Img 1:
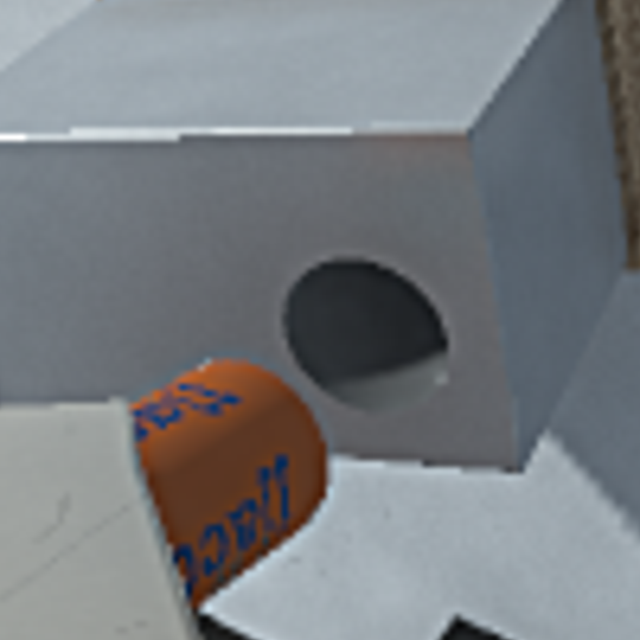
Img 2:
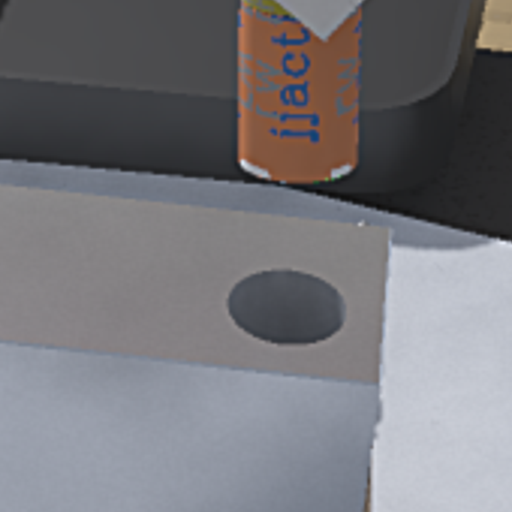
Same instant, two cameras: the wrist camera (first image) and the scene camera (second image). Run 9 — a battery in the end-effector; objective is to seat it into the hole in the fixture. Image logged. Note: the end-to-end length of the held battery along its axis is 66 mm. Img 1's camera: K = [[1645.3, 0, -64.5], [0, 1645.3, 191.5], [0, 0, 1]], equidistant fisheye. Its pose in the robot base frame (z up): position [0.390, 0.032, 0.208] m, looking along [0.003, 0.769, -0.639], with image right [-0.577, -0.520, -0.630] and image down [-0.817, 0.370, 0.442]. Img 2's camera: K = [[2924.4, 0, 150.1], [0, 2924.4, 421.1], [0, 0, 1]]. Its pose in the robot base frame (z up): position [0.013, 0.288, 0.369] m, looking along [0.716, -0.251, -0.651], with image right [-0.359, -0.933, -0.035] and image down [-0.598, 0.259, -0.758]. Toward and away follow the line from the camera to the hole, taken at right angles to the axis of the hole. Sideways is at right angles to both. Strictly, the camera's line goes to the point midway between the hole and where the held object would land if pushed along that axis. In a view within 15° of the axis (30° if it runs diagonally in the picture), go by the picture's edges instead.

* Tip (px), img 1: [247, 450]
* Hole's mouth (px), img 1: [364, 337]
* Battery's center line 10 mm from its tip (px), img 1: [187, 489]
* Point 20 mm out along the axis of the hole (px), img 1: [289, 442]
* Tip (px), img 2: [298, 161]
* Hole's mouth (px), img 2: [287, 307]
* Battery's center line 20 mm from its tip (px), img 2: [300, 39]
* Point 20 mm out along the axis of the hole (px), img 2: [298, 207]
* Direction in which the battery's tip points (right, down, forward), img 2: [0.01, 0.88, 0.47]
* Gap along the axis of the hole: 26 mm
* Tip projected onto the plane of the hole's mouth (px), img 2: [283, 293]
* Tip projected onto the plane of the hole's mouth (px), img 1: [351, 311]
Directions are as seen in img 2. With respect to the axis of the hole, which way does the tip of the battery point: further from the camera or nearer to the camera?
Nearer
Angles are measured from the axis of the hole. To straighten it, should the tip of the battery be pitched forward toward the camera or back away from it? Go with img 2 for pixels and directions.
The tip should be pitched back away from the camera.
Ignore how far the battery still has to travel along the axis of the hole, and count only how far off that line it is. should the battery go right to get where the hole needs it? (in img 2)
yes
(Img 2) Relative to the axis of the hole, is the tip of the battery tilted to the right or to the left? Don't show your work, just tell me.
Right
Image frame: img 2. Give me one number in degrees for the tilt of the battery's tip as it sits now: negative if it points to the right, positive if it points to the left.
-5°
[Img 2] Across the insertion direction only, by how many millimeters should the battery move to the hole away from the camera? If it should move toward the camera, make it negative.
-3 mm
